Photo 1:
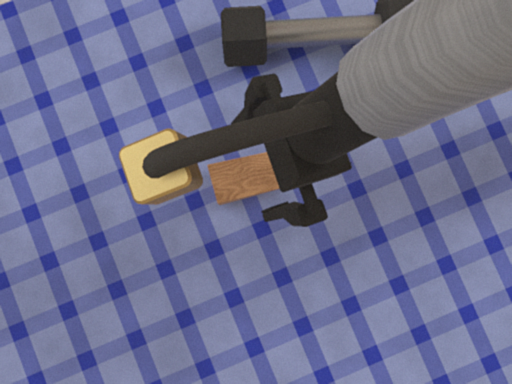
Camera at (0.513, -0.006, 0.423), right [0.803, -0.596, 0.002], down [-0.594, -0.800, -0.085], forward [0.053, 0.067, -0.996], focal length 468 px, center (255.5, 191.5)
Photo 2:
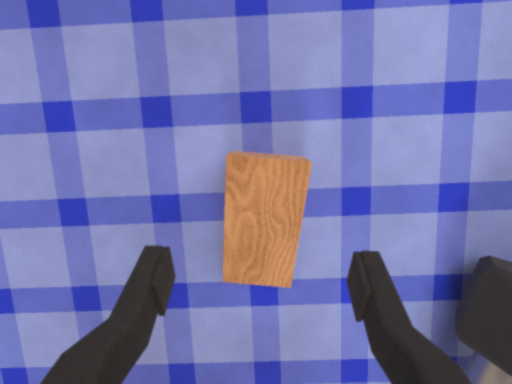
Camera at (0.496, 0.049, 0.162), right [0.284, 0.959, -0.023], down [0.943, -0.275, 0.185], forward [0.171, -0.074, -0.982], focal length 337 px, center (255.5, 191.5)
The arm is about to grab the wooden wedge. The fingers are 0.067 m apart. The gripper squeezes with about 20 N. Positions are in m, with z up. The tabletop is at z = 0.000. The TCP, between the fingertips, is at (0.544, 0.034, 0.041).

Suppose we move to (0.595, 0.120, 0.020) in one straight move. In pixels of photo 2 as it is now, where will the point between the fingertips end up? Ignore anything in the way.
(478, 298)

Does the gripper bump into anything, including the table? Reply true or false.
true
